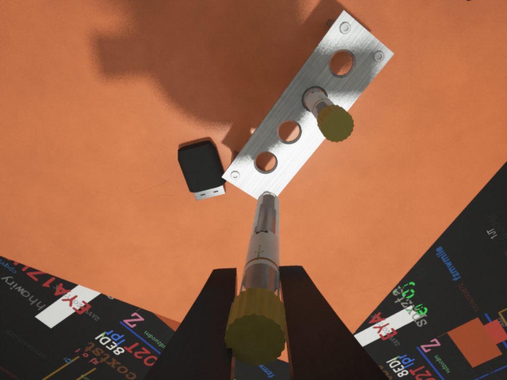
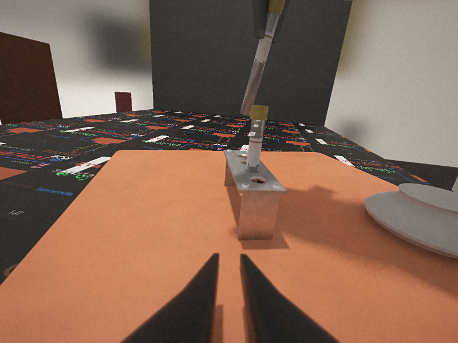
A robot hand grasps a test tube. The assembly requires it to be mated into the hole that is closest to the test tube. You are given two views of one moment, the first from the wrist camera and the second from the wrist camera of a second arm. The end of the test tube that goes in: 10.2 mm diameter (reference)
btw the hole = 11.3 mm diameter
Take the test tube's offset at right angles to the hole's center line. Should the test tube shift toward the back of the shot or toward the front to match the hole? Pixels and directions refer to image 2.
Toward the front
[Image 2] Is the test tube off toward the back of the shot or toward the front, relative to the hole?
Toward the back
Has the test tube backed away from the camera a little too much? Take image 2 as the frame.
Yes
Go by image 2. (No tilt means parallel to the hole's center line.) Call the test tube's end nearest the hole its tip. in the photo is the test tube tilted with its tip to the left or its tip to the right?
left
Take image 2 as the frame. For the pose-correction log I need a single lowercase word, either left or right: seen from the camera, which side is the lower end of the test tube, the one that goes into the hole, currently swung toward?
left
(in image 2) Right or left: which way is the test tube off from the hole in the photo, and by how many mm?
Left, 2.0 mm
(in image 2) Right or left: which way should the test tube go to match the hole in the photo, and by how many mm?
Right, 2.0 mm
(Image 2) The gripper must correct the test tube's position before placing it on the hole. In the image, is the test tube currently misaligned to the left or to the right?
To the left
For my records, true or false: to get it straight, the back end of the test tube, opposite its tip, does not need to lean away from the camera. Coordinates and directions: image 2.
False
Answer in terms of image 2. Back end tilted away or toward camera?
toward
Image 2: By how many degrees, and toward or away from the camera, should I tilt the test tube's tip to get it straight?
3 degrees, toward the camera.
